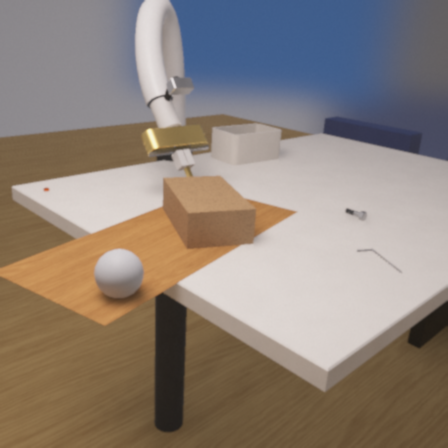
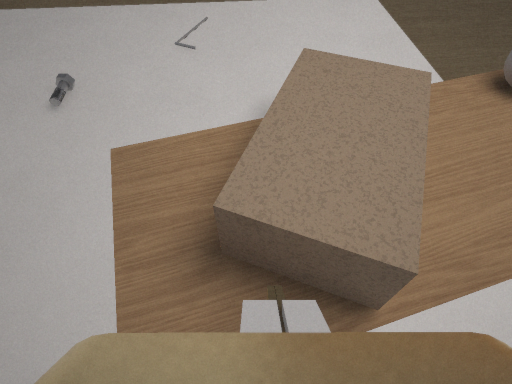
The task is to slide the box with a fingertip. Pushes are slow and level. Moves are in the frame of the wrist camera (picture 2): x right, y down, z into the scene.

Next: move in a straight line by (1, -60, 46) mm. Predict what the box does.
It slides, and turns clockwise by about 15° (seen from above).

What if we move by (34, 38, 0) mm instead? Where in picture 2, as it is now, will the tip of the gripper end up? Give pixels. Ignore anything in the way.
(341, 367)

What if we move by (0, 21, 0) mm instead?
(274, 335)

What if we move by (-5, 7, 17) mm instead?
(262, 296)

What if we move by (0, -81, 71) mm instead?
(268, 153)
